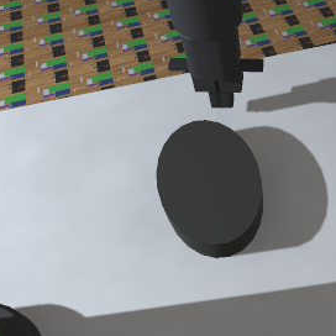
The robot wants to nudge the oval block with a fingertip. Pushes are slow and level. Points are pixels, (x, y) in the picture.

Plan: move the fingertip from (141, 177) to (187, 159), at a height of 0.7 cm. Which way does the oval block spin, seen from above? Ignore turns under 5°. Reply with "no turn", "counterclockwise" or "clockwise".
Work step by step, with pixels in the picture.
In the picture, it goes mostly right.
The center of mass is at (210, 184).
The push's line passes above the center of mass.
Pushing right, above the center of mass, turns it clockwise.
Answer: clockwise
